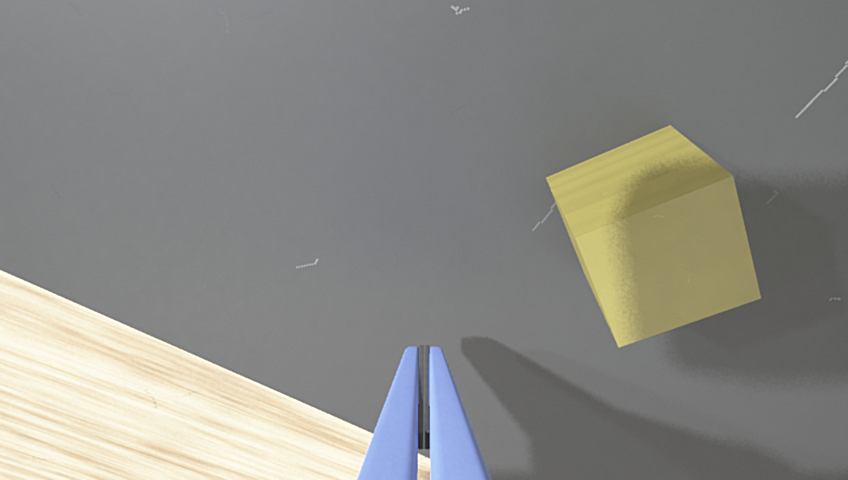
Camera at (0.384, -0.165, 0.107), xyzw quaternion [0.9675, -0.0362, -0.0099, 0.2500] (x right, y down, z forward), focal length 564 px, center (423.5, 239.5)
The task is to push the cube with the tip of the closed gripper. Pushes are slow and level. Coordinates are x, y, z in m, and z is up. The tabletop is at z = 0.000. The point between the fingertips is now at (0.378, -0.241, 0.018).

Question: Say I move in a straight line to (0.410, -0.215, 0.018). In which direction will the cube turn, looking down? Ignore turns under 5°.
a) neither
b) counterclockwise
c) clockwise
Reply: c

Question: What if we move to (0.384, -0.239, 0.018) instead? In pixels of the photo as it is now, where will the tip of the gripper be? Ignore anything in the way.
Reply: (449, 344)

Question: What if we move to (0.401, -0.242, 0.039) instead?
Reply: (560, 432)

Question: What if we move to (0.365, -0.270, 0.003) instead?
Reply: (379, 406)

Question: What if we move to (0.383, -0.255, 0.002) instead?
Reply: (446, 353)

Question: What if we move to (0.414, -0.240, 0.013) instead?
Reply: (592, 323)

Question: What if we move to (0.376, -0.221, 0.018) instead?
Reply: (401, 269)
